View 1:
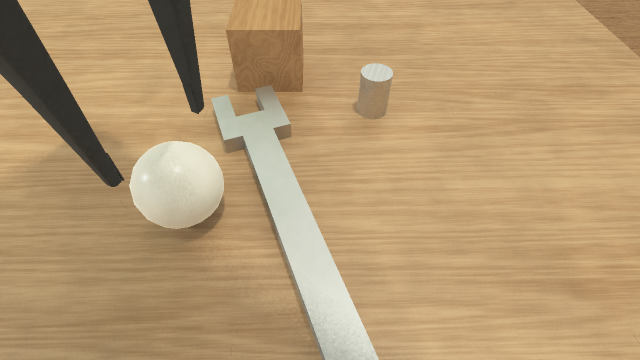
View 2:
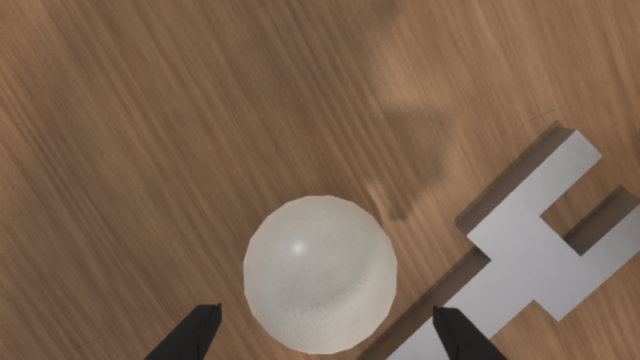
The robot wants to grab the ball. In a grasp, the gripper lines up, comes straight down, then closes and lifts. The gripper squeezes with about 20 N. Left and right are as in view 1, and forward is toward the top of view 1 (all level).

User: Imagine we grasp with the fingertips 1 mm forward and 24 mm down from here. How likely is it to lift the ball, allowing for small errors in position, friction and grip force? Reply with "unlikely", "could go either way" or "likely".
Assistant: could go either way
